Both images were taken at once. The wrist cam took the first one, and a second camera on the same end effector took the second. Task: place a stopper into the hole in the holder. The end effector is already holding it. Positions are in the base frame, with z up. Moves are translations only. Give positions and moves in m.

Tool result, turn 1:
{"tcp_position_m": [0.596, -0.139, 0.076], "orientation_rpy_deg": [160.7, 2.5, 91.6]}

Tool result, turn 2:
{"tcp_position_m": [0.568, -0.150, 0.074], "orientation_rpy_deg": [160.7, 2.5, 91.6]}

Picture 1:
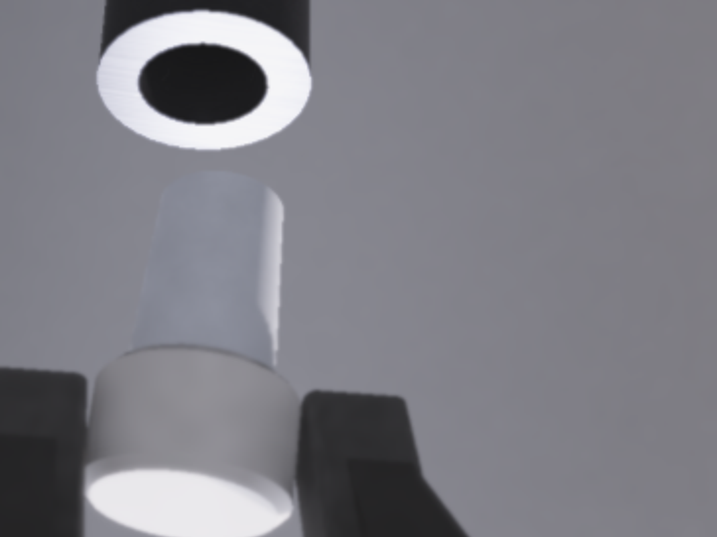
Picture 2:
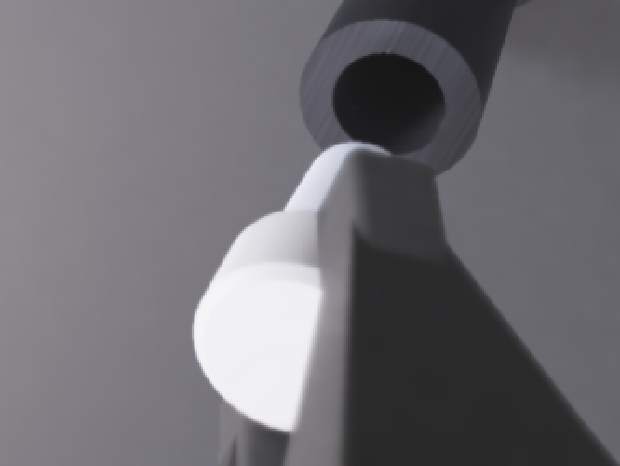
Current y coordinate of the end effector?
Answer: -0.150 m
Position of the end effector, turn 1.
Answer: [0.596, -0.139, 0.076]
